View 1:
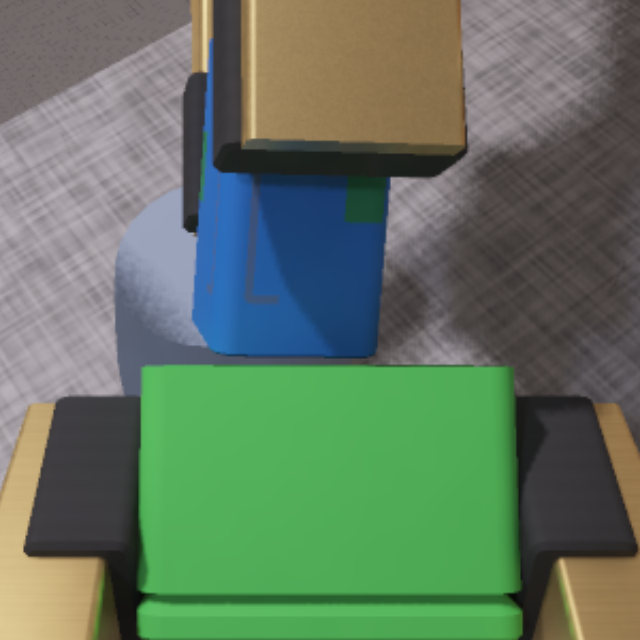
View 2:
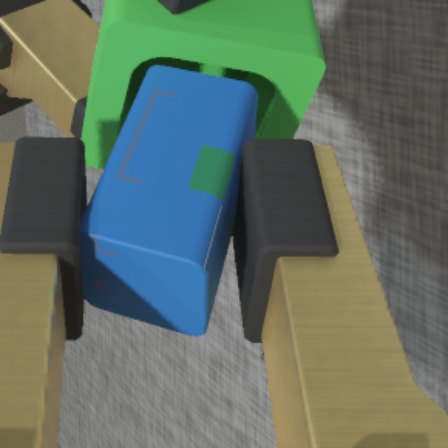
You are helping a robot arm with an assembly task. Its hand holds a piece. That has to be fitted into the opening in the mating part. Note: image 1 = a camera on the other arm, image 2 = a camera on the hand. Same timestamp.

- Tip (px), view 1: [280, 337]
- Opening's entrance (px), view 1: [321, 365]
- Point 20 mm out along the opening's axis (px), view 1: [319, 173]
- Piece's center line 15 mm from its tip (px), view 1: [290, 193]
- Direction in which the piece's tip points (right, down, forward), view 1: [-0.07, 0.99, 0.09]
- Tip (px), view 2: [201, 111]
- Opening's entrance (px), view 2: [194, 115]
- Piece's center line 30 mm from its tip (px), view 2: [141, 284]
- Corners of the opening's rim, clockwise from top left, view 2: [136, 51], [285, 77], [244, 172], [111, 149]
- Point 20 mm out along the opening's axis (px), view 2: [194, 222]
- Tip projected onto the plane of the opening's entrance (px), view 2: [201, 97]
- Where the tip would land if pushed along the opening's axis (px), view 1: [280, 365]
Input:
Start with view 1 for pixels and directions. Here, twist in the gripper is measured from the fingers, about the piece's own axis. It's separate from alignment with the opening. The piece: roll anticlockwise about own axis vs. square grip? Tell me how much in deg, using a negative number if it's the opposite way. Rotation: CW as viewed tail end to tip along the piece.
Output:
3
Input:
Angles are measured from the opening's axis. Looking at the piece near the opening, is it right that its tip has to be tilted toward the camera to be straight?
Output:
Yes
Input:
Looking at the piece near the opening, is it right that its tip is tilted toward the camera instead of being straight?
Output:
No
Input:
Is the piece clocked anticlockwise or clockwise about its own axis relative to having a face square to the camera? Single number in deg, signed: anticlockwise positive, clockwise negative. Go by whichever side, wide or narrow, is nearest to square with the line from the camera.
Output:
14
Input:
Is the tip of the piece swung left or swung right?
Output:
It's swung left.
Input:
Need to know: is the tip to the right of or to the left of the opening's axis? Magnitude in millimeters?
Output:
Left, 4 mm
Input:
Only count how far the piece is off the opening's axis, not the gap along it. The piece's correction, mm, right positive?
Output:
4 mm
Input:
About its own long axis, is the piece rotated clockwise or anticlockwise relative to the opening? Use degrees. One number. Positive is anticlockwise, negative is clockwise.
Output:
13
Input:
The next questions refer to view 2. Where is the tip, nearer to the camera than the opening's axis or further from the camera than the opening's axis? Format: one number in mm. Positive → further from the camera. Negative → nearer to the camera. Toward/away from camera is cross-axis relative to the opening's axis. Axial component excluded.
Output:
-4
